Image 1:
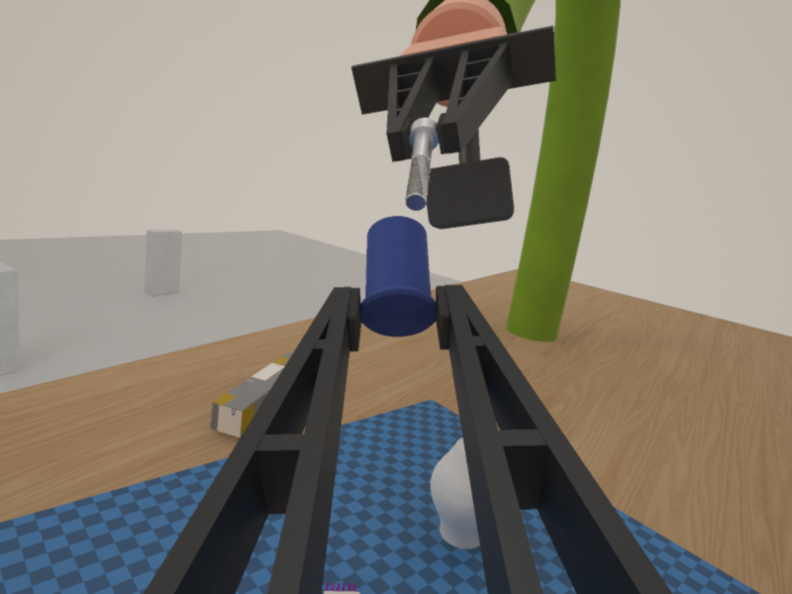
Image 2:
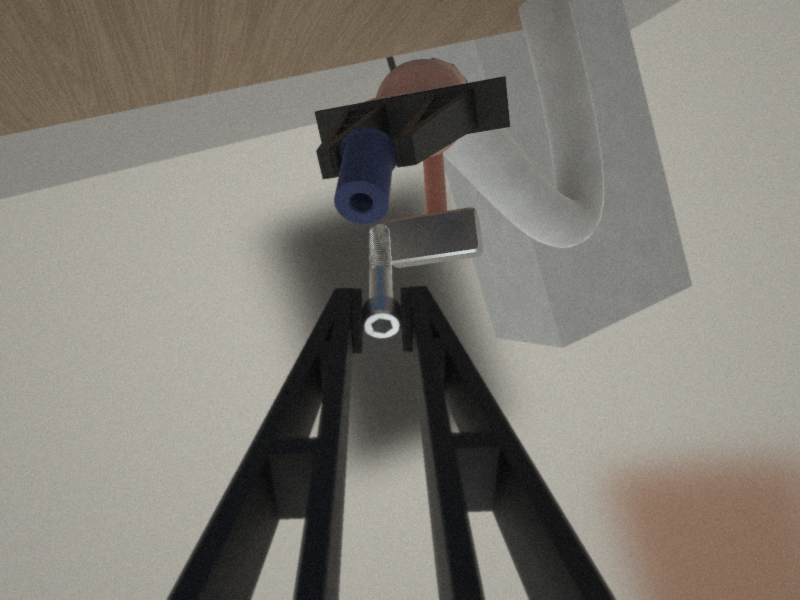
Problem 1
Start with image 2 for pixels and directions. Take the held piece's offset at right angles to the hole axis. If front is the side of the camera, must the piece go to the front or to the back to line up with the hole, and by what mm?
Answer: To the front, 1.8 mm.
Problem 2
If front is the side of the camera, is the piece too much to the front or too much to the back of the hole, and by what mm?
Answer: Too much to the back, 1.8 mm.
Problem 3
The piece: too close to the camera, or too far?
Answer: Too far
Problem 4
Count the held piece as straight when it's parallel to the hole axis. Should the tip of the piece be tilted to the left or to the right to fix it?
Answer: The tip should be tilted to the right.
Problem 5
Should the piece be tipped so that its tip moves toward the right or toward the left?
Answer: Its tip should move toward the right.
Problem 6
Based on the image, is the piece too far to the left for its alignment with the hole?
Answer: No
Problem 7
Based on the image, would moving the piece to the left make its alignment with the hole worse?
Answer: No
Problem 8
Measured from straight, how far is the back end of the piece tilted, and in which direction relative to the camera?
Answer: 7°, toward the camera
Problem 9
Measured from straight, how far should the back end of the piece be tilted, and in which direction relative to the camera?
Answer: 7°, away from the camera
